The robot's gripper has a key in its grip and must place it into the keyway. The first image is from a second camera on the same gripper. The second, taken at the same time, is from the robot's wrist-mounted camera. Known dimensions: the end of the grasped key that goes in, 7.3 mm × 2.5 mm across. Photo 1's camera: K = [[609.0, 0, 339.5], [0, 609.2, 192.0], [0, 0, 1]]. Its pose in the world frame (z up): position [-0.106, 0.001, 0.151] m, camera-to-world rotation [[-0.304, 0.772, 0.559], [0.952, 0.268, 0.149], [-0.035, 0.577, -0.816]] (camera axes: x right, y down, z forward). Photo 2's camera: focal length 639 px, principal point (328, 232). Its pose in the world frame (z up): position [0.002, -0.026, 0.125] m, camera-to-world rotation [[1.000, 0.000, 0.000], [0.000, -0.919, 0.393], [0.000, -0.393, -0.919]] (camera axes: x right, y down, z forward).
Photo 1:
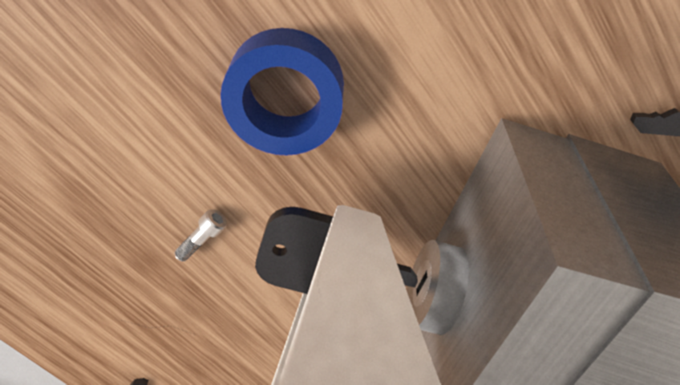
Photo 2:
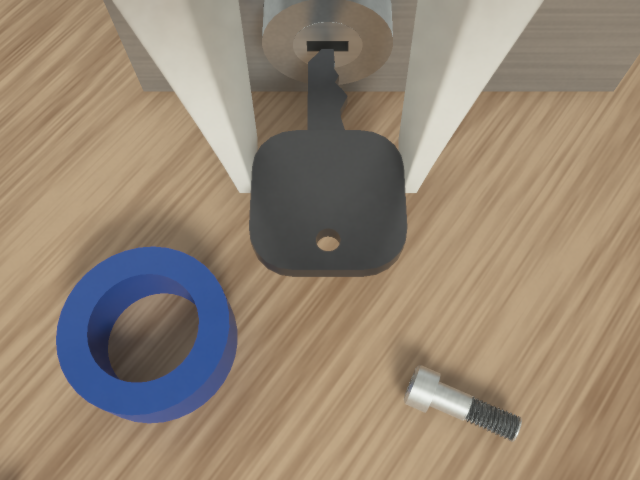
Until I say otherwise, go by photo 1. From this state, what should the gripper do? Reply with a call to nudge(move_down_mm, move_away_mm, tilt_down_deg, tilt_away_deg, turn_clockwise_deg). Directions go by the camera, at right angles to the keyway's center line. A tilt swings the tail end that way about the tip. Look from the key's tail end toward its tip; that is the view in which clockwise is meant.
nudge(0.0, 0.0, 0, 0, 0)
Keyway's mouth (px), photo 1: (421, 283)
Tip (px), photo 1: (416, 281)
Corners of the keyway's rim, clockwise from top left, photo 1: (426, 269), (427, 277), (416, 297), (416, 289)
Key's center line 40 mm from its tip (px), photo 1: (276, 245)
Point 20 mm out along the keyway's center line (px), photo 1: (353, 265)
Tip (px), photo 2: (327, 53)
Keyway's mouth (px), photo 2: (327, 46)
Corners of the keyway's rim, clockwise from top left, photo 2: (306, 40), (348, 40), (348, 51), (307, 51)
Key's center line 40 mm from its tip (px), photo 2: (328, 249)
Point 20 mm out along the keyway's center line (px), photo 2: (327, 136)
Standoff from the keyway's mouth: 2 mm
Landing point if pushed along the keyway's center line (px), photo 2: (327, 46)
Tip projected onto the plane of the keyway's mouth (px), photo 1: (421, 283)
